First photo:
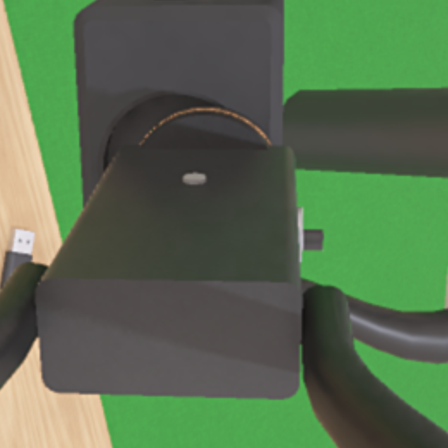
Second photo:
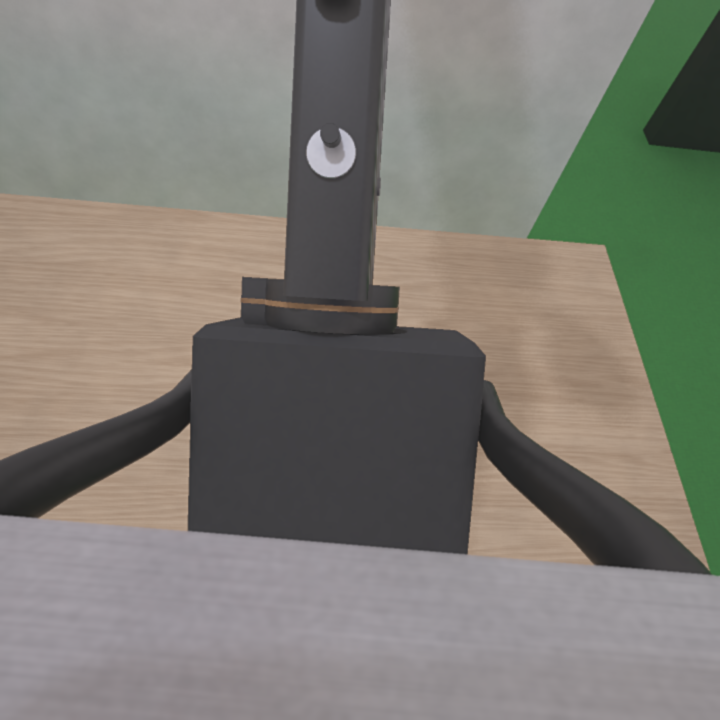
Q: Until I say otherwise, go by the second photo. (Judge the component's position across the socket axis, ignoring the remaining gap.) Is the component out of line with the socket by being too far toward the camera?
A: Yes
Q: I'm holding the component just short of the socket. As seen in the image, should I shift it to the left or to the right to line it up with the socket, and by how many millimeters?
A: To the right, 1.9 mm
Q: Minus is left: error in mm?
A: -1.9 mm
